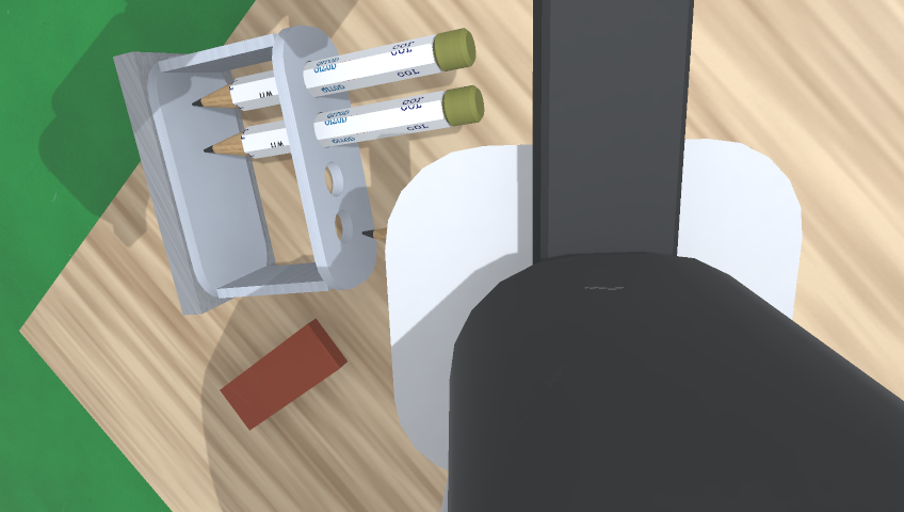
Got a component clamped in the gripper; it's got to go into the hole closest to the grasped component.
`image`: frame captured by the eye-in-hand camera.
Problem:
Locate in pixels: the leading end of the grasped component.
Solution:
(362, 233)
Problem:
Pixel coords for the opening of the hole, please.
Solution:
(344, 226)
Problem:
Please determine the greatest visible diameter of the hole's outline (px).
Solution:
34
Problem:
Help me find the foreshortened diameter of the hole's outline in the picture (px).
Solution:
17
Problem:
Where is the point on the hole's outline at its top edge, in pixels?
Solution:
(342, 209)
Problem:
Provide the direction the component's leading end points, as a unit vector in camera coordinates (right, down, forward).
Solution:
[-0.90, -0.09, 0.44]
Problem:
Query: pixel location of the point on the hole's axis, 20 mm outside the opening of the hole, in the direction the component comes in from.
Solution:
(406, 219)
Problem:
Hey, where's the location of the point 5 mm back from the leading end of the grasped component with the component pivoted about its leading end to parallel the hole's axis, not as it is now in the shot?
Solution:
(378, 231)
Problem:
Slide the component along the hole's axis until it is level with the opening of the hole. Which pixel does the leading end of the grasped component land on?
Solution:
(342, 235)
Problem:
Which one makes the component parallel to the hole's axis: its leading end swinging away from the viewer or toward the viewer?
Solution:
Toward
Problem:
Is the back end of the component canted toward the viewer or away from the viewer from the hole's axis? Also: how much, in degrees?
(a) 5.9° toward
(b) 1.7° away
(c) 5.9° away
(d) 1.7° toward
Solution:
a
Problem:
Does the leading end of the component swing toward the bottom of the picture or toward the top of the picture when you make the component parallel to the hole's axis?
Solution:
Down
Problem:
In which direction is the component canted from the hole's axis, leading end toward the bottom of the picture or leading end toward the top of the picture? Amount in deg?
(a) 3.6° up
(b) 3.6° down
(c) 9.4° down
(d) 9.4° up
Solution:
d
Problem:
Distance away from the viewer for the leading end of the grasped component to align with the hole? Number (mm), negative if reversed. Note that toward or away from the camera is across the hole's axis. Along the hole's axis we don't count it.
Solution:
1.4
